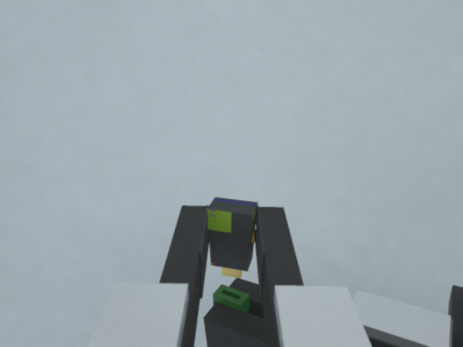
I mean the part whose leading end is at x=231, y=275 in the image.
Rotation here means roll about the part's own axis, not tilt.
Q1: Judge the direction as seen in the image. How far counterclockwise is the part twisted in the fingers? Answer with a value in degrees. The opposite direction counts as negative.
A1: -14

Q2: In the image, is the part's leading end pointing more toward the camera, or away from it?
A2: Away
